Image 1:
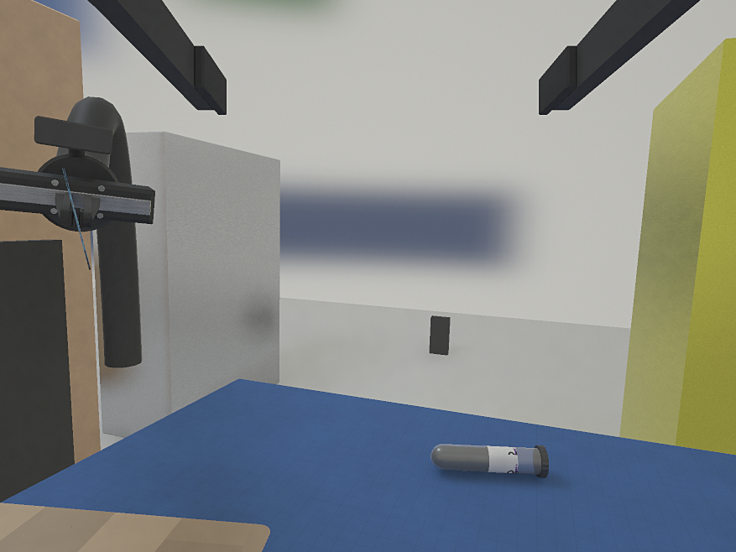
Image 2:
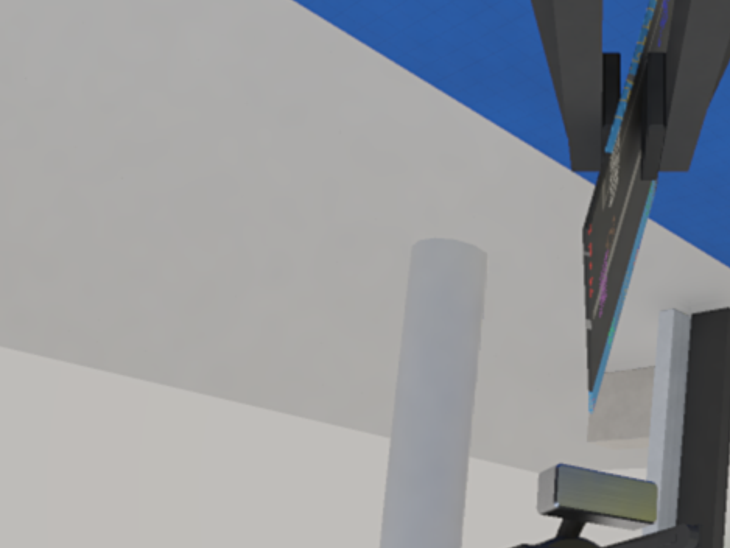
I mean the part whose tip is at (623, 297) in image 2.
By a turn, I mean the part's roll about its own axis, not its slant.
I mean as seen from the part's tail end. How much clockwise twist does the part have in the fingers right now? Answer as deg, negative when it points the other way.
15

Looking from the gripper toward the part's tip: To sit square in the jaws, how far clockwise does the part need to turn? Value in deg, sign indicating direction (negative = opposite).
-15
